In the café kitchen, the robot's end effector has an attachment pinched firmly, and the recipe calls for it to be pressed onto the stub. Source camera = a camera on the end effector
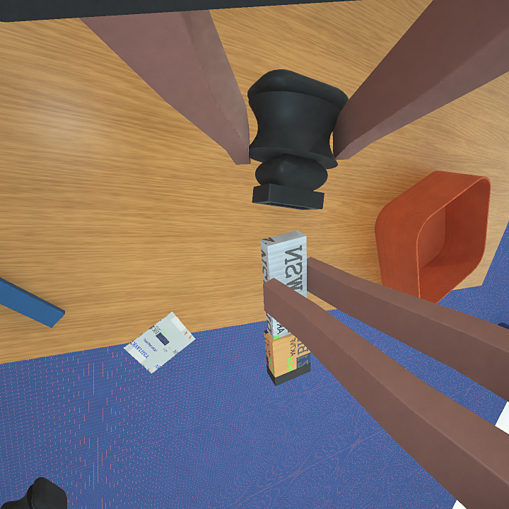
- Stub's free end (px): [283, 237]
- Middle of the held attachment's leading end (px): [287, 206]
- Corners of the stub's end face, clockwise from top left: [260, 239], [297, 230], [306, 235], [267, 246]
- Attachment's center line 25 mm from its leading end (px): [292, 156]
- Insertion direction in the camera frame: [0.08, 0.88, 0.47]
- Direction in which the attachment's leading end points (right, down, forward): [-0.09, 0.99, 0.07]
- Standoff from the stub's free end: 1.70 cm
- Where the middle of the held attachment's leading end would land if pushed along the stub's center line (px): [288, 236]
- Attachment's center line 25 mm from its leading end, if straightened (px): [285, 155]

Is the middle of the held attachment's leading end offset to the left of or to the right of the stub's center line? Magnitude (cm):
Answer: 0.26 cm right

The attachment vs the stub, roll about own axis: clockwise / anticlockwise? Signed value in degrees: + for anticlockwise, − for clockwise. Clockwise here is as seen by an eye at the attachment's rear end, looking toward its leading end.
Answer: 2

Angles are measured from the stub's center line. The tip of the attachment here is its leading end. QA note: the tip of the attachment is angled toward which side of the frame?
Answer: Left

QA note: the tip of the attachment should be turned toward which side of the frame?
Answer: Right

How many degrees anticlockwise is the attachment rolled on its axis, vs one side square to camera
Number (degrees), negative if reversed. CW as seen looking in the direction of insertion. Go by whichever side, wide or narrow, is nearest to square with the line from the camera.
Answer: 31

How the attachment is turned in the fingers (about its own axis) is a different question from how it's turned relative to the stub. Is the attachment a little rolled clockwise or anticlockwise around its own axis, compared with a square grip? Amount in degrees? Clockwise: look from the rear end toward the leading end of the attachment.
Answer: 27° anticlockwise

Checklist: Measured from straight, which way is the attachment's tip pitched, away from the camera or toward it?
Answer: The tip is pitched 25° toward the camera.

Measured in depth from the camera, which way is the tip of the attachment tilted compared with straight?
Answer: Toward the camera
